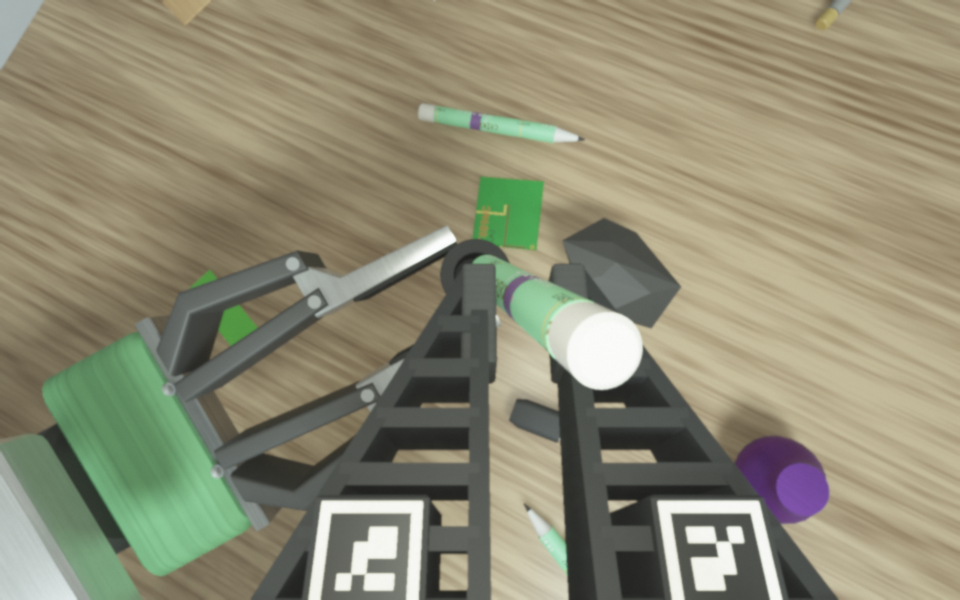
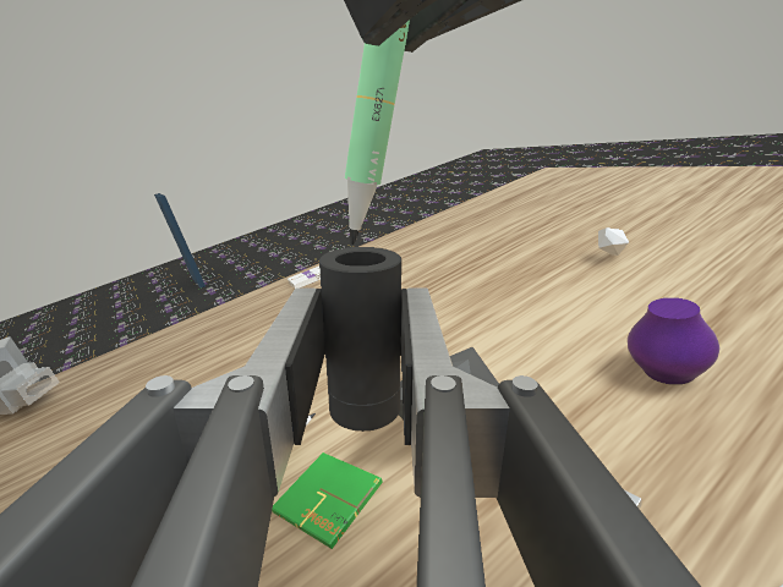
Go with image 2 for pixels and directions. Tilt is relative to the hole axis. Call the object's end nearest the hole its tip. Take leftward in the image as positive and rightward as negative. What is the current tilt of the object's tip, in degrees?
11°
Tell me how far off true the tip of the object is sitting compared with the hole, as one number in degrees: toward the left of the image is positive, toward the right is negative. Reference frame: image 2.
11°
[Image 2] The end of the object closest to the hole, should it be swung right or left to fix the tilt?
It should be swung right.
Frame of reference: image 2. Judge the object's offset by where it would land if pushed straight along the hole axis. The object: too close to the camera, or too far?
Too far
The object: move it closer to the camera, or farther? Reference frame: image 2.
Closer
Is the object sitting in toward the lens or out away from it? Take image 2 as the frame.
out
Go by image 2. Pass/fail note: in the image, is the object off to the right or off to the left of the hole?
Off to the left
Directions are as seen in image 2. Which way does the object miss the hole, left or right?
left
